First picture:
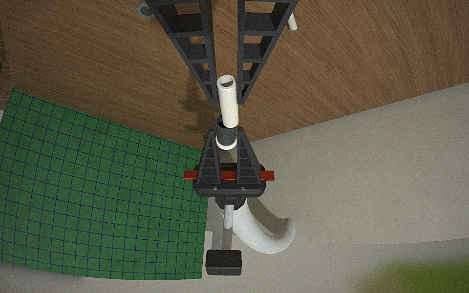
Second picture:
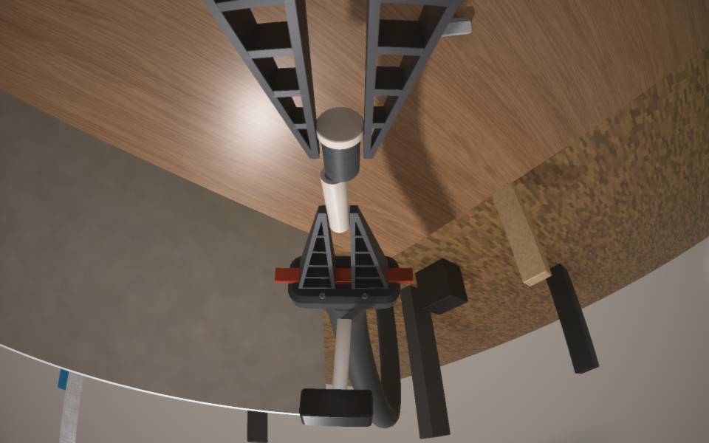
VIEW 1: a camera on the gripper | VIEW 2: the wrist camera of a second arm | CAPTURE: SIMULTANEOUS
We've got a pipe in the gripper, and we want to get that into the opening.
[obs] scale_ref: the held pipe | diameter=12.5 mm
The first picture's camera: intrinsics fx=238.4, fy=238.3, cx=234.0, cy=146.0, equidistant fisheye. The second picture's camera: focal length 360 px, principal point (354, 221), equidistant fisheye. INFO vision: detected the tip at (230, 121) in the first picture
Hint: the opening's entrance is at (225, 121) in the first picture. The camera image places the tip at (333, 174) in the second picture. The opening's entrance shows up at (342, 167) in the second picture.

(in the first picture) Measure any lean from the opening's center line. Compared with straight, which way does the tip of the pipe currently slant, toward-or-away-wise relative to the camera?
Away from the camera
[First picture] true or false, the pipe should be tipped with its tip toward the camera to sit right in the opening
true
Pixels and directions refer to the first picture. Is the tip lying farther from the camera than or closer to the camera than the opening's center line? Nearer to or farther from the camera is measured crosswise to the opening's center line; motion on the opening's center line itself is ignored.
Closer
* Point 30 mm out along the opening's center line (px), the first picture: (223, 96)
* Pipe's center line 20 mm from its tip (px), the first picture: (229, 106)
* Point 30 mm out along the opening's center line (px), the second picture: (343, 199)
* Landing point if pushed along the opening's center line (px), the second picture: (332, 170)
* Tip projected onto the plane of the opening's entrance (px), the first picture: (230, 123)
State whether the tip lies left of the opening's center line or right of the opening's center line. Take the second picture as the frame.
Left
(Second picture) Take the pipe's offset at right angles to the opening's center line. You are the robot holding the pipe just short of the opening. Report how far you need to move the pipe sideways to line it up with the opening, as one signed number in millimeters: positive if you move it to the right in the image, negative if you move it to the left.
+4.5 mm
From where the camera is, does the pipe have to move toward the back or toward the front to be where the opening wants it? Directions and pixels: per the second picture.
back
